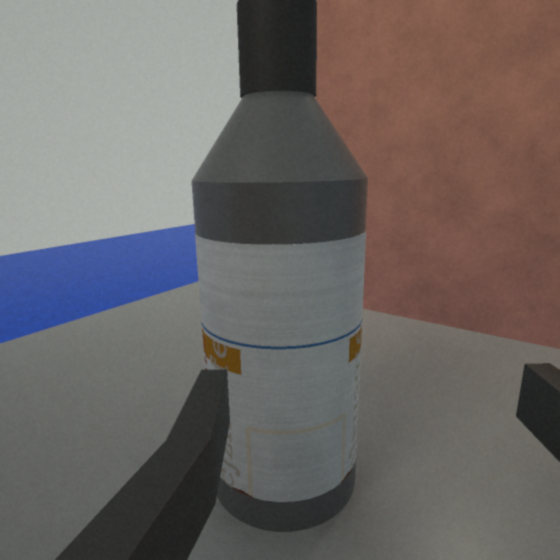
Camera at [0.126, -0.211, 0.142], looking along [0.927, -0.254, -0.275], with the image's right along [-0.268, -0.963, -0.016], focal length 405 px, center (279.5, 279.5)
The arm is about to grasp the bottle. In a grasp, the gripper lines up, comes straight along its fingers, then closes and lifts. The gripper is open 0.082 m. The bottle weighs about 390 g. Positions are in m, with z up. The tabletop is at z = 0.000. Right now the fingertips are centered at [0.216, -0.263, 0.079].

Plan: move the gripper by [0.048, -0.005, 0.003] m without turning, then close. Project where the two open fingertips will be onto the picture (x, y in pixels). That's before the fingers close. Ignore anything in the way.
[223, 323] and [432, 319]

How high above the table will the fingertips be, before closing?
0.082 m

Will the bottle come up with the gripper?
No.
